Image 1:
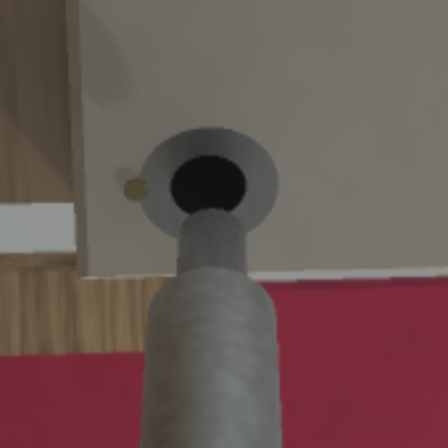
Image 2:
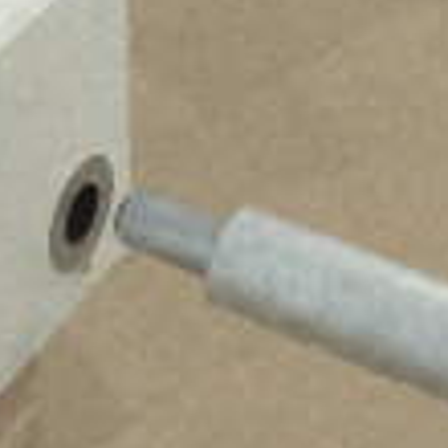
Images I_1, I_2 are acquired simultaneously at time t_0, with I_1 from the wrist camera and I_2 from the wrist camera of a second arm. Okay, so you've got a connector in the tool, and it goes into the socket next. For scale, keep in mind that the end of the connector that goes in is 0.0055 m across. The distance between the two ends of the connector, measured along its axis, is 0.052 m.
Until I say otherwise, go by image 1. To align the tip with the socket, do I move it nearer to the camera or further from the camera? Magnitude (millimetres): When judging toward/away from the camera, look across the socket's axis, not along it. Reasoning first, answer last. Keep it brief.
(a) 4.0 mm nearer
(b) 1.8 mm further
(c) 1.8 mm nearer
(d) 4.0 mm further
Image 1: tip at (212, 230), socket at (208, 186)
Image 2: tip at (124, 213), socket at (81, 214)
Let g be the gap along the axis, d the offset away from image 1's camera, and s the offset to the right in image 1
s ≈ 0.0 mm
In image 1 it looks 3.5 mm out along the axis: 0.58 g + 0.82 d = 3.5
In image 2 it looks 3.7 mm out along the axis: 0.91 g + 0.28 d - 0.31 s = 3.7
Solving: g = 3.5 mm, d = 1.8 mm
So: c
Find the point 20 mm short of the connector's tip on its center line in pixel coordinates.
(211, 402)
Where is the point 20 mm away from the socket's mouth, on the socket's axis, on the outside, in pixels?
(222, 348)
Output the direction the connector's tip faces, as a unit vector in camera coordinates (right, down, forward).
[0.01, -0.47, 0.88]
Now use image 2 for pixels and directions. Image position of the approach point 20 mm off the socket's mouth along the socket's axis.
(276, 283)
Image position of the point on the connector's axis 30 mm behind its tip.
(425, 333)
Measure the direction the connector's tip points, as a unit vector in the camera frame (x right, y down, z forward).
[-0.86, -0.34, 0.38]
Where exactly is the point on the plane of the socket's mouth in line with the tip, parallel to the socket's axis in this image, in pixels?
(91, 202)
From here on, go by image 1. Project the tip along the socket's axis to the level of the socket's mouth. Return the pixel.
(210, 205)
